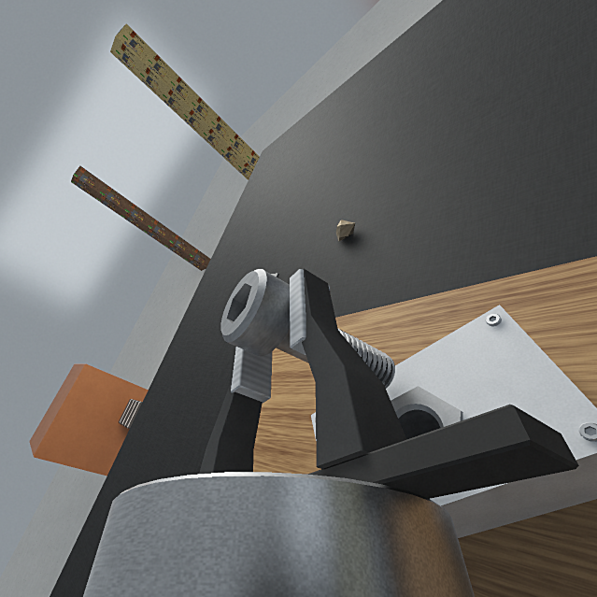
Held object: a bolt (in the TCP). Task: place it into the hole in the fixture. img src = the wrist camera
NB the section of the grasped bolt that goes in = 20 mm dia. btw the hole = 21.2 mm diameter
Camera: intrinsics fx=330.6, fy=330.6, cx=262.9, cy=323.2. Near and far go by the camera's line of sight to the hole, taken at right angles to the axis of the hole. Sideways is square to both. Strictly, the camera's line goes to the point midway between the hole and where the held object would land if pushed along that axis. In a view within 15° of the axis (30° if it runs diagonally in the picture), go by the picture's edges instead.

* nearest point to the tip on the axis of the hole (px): (404, 426)
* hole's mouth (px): (413, 432)
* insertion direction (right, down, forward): [0.72, 0.48, 0.50]
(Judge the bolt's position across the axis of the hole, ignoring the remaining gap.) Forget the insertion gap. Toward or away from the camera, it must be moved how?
Toward the camera
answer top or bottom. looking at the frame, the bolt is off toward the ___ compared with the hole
top
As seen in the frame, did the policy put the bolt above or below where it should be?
Above
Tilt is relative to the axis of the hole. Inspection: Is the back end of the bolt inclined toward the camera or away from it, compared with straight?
The back end is inclined 5° away from the camera.
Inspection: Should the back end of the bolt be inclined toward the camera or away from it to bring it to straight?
The back end should be inclined 5° toward the camera.
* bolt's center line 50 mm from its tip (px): (298, 332)
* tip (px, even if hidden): (378, 373)
